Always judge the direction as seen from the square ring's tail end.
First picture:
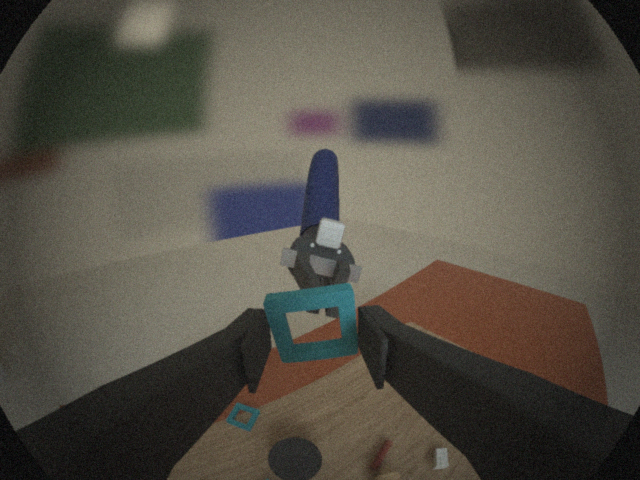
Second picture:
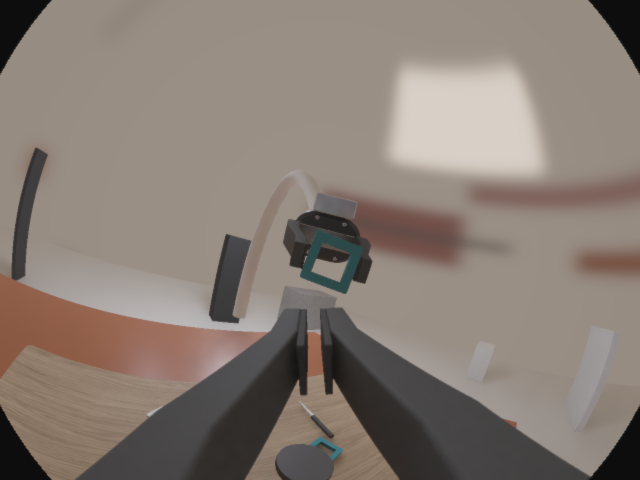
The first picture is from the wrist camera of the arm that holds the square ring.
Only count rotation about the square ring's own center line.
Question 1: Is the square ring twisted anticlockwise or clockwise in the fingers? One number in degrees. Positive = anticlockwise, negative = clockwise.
7
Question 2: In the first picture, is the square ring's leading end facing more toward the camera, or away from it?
Away
